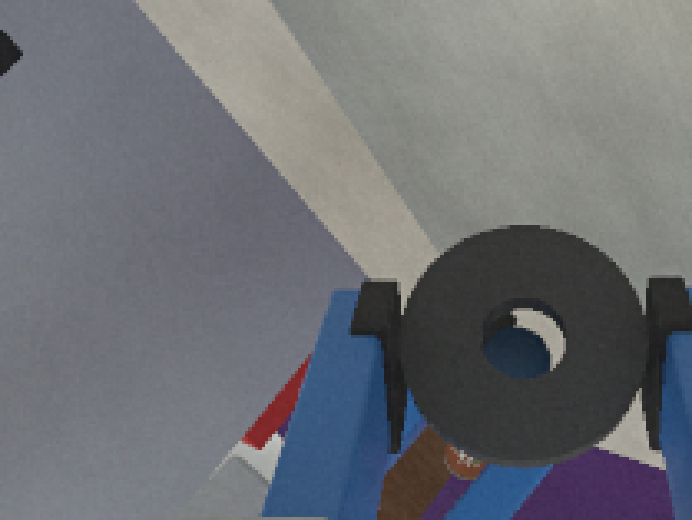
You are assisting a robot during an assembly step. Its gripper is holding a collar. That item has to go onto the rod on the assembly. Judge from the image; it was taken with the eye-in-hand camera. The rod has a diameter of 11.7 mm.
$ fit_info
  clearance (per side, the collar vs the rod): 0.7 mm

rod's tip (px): [516, 360]
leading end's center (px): [523, 348]
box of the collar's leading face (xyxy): [403, 239, 644, 468]
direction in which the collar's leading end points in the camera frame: [0.01, 0.39, 0.92]
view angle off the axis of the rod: 13°
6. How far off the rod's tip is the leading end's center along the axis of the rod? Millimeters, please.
Hard to tell from nearly end-on: probably 1 to 19 mm. A look from the side would help.
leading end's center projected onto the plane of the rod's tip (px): [516, 362]
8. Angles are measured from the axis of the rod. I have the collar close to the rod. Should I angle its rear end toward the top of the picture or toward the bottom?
Bottom
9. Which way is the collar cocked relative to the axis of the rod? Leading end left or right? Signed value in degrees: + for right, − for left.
6
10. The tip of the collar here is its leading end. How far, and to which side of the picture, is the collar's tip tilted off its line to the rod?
6° to the right
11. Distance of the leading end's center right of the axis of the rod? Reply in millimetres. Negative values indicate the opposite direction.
0
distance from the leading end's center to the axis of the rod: 0 mm
